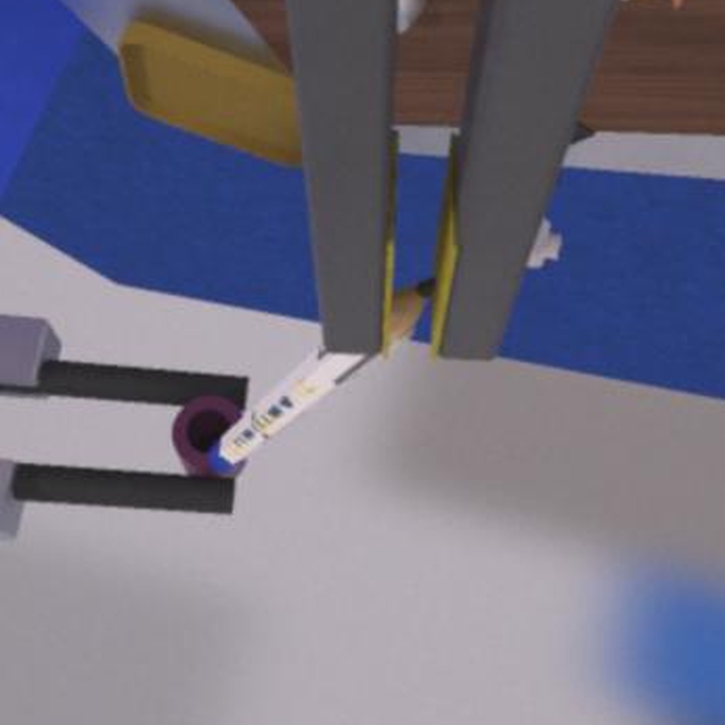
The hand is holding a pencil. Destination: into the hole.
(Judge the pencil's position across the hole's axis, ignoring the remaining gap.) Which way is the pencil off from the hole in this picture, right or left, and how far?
Right, 6.0 mm

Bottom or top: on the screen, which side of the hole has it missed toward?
bottom

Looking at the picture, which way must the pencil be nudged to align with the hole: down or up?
Up

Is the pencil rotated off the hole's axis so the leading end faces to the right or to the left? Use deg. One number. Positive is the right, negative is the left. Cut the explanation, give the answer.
-15

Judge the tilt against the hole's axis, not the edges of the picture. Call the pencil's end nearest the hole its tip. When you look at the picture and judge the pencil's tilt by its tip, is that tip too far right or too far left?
The tip is too far left.

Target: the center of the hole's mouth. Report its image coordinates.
[209, 430]

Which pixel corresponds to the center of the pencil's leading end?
[223, 456]

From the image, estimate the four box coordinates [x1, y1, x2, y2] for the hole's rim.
[186, 408, 232, 453]

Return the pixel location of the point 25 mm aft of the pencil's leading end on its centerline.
[243, 440]

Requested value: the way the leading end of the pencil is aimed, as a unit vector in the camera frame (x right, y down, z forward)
[-0.40, 0.37, 0.84]

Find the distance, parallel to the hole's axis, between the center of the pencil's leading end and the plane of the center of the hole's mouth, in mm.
Unclear from nearly end-on: about 0 to 25 mm. A side view would settle it.

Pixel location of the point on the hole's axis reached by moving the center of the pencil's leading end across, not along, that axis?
[207, 423]

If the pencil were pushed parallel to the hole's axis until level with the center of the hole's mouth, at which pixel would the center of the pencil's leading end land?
[225, 463]
